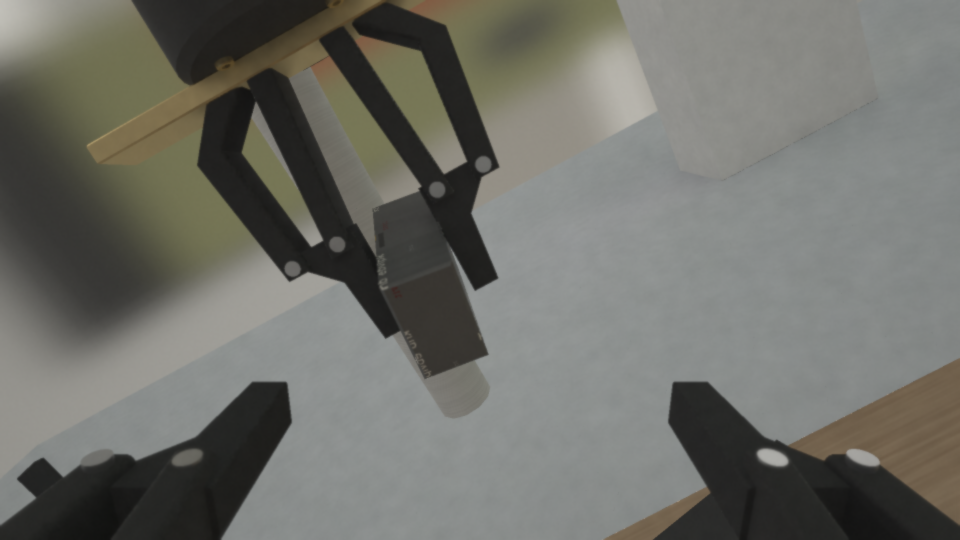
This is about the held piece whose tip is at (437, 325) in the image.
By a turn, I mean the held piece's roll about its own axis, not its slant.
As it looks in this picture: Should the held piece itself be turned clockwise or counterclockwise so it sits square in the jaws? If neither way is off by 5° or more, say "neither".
counterclockwise
